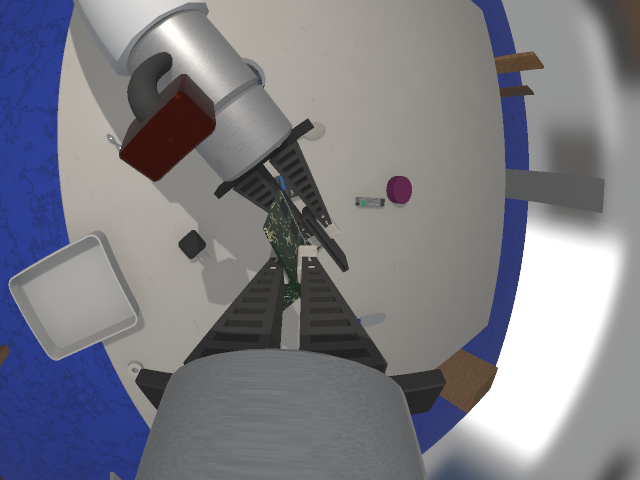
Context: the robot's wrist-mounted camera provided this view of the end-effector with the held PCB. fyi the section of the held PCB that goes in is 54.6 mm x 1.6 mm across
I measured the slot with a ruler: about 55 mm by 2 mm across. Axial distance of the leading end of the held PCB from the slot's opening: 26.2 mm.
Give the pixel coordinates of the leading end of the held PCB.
[296, 226]

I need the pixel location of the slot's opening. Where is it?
[326, 245]

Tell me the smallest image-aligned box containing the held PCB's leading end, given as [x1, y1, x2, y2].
[278, 189, 313, 259]

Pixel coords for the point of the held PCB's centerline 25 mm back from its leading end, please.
[295, 243]

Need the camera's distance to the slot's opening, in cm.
21.1 cm

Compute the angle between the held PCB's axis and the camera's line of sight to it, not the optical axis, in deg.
22.6

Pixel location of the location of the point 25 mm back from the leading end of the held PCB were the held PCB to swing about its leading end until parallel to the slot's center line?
[295, 243]

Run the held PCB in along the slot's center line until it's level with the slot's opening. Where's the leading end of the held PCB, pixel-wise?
[298, 212]

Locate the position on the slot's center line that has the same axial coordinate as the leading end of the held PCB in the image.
[329, 262]

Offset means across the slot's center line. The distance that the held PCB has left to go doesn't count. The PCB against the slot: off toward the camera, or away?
toward the camera

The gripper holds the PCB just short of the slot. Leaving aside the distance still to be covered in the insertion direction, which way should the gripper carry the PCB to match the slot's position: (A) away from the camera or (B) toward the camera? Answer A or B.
A

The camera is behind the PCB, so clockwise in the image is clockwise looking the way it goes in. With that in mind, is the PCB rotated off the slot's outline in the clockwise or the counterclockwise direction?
It's rotated off in the clockwise direction.

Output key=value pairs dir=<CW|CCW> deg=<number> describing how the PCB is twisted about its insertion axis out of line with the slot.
dir=CW deg=12.7

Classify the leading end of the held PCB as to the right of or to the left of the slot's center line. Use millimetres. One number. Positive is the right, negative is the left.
-20.4

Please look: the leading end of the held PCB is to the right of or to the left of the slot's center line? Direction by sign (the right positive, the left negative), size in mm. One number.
-20.4

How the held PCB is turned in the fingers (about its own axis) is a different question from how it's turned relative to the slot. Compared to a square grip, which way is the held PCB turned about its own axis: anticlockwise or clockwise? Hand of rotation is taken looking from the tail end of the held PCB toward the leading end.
Anticlockwise
